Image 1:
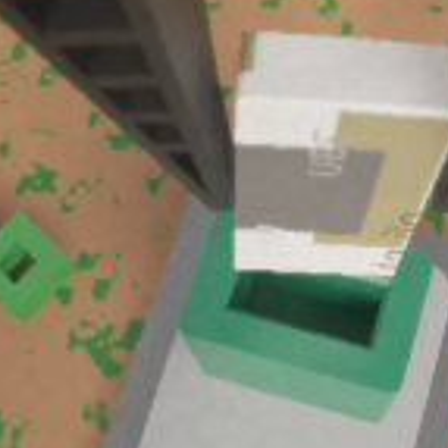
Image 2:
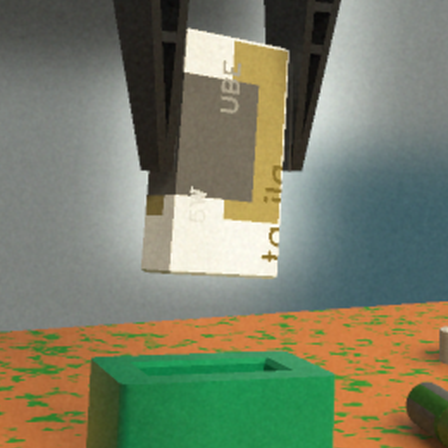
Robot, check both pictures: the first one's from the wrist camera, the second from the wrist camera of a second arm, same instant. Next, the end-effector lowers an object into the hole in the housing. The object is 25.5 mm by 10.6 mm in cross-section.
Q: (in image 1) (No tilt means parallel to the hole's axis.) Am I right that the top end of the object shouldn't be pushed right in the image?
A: Yes
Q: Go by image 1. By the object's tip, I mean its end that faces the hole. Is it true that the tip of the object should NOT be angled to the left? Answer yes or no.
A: yes
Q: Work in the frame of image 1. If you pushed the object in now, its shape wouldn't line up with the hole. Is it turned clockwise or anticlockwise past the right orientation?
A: It's turned anticlockwise past it.
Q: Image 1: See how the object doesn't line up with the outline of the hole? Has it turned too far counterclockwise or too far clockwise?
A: counterclockwise
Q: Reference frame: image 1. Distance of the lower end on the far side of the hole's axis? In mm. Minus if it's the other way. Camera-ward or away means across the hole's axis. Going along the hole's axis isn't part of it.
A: +3.3
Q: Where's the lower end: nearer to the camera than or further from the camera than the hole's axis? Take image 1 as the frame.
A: Further
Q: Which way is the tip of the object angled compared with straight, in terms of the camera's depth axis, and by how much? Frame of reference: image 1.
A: Toward the camera, 4°
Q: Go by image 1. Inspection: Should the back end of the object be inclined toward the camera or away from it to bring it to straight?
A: The back end should be inclined 4° toward the camera.
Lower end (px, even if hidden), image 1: (314, 243)
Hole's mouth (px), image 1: (307, 294)
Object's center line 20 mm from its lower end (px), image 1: (326, 185)
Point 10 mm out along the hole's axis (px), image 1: (307, 276)
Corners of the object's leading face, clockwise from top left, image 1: (241, 215), (386, 222), (387, 273), (238, 266)
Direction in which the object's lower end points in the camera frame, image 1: [-0.12, 0.35, 0.93]
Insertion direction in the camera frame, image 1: [-0.04, 0.30, 0.95]
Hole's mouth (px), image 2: (211, 366)
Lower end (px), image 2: (209, 275)
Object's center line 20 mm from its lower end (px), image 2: (216, 174)
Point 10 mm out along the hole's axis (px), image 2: (213, 313)
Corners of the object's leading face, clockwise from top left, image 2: (145, 272), (245, 277), (272, 279), (170, 274)
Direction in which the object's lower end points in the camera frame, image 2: [-0.06, 0.98, -0.21]
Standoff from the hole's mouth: 16.8 mm
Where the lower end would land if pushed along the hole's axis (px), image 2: (206, 362)
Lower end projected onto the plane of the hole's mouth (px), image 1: (313, 277)
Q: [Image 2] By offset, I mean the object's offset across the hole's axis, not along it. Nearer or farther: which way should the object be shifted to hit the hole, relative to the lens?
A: Nearer
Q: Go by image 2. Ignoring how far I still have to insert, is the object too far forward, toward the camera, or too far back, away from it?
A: It's too far back.
